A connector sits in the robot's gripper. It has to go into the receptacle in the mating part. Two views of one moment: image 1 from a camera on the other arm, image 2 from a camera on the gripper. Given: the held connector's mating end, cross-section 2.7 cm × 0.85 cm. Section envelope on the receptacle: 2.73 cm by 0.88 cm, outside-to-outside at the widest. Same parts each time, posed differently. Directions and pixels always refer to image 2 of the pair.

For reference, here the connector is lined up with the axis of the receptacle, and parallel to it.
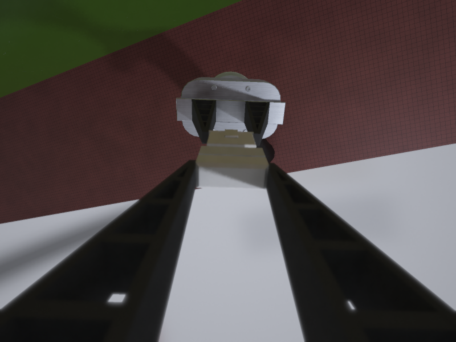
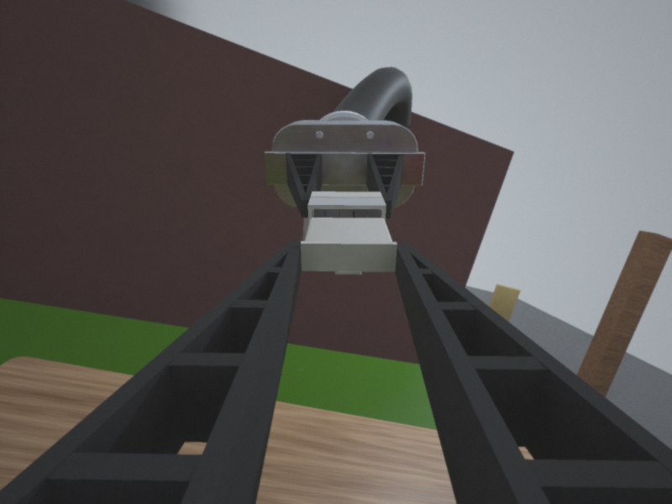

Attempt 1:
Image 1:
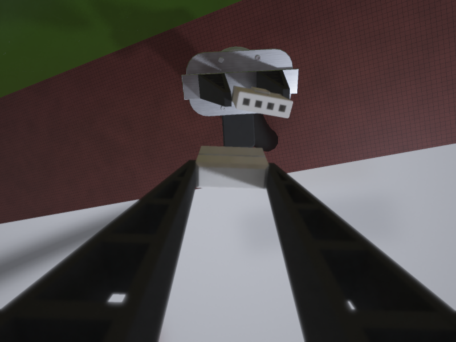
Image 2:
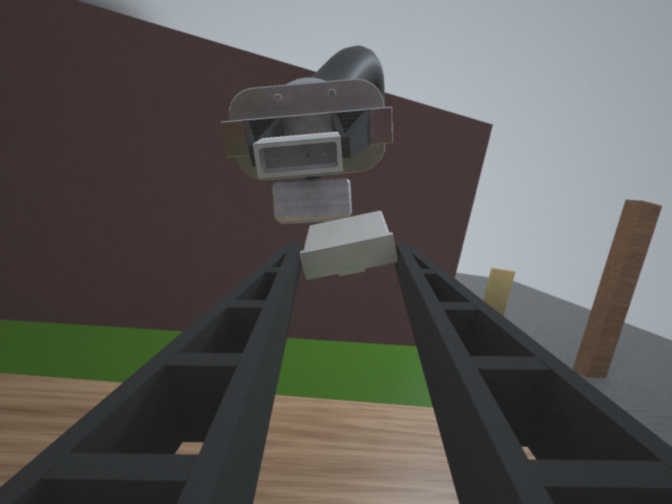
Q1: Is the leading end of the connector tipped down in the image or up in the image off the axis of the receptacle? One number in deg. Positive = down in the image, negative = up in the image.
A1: 0
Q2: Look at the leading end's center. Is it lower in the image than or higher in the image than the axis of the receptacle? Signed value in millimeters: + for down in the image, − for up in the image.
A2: +25
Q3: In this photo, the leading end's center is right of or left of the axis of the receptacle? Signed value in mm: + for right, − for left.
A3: +17
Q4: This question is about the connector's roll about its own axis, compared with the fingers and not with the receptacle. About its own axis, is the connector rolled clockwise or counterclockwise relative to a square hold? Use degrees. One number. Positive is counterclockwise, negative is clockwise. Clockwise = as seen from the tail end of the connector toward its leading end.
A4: +13
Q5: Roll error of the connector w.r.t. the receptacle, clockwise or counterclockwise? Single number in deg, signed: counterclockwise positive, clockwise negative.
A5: +8
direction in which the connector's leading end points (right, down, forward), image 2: [0.01, -0.38, 0.92]
